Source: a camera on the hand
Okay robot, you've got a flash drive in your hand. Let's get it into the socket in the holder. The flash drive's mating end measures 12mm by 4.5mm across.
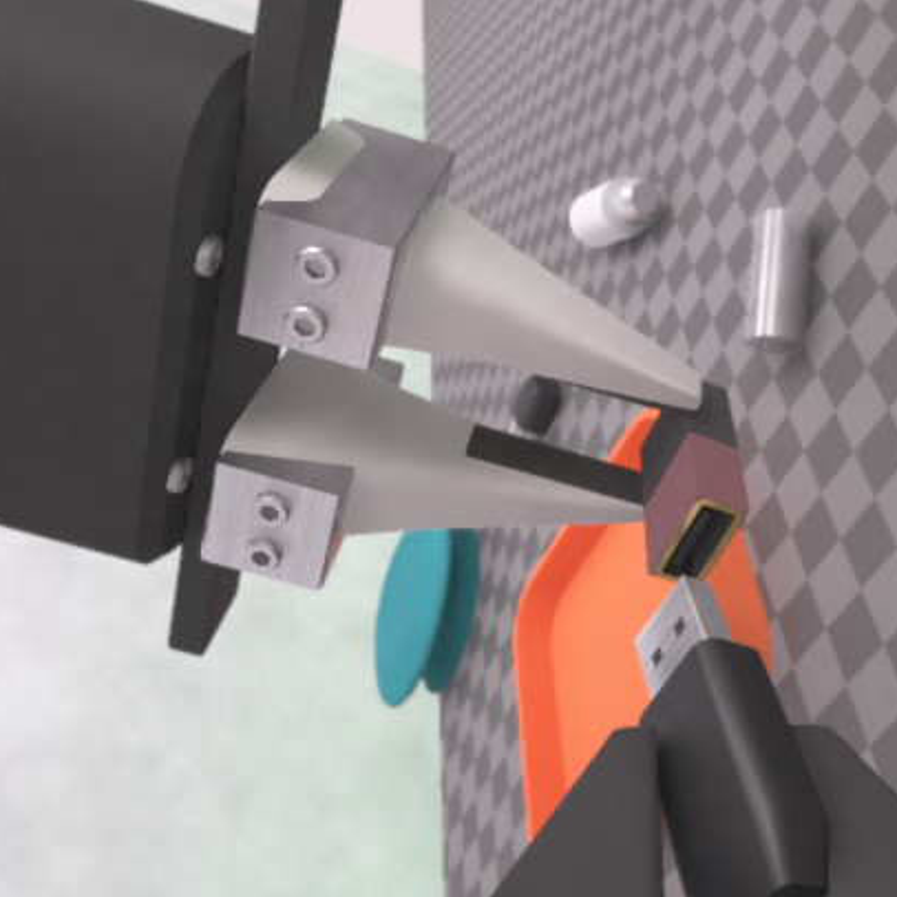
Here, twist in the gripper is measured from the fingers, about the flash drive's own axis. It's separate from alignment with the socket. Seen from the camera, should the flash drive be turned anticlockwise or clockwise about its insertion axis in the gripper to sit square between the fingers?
Anticlockwise

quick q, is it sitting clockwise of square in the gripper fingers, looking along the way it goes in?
yes

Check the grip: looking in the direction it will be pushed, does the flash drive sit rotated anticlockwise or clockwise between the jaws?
It sits rotated clockwise between the jaws.

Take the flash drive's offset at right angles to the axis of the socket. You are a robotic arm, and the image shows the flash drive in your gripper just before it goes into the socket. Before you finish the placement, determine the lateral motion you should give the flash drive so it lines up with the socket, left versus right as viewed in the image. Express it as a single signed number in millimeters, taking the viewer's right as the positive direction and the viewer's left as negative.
+4 mm

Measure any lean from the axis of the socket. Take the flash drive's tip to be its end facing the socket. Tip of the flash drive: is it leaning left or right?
Left.

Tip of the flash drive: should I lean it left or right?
Right.

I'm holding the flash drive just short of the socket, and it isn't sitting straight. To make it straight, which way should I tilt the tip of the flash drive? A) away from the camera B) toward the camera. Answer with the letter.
A

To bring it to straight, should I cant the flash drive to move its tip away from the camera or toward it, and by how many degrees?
Tip away from the camera, 2°

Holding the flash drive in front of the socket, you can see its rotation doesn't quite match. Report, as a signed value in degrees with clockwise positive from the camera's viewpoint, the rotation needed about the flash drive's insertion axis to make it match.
-6 degrees

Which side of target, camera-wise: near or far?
Far.

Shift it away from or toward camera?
Toward
